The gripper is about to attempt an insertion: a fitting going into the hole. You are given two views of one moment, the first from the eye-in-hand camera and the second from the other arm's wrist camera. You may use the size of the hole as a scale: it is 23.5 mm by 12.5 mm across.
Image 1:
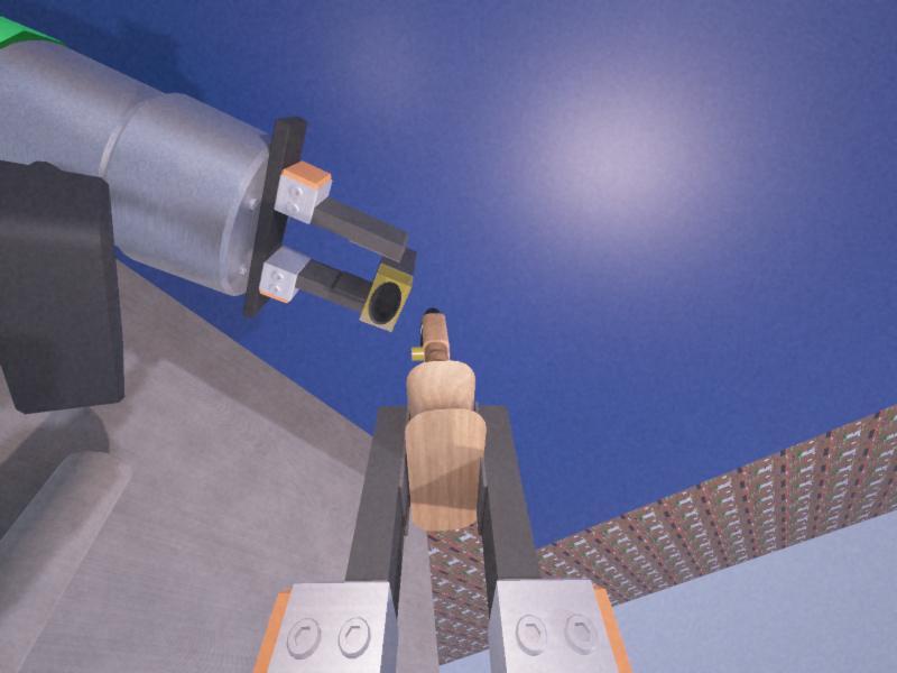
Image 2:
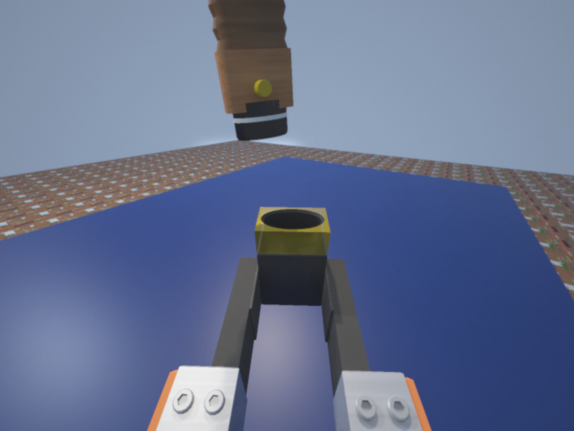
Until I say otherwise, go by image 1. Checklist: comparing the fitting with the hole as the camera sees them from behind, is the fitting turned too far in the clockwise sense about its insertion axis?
No

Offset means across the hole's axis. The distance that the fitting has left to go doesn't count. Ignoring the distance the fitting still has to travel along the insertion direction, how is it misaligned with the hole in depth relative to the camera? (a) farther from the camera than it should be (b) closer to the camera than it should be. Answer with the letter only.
b

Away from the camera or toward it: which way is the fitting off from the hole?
toward

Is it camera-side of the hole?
Yes.

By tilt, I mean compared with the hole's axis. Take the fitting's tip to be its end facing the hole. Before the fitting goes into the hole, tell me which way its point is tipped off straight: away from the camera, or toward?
Away

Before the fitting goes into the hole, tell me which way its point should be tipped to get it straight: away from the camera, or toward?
Toward

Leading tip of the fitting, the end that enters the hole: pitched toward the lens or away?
Away

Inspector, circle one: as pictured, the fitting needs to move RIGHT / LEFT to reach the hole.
Left

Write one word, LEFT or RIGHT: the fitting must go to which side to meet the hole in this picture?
LEFT

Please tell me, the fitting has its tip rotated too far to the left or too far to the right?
Too far to the left.
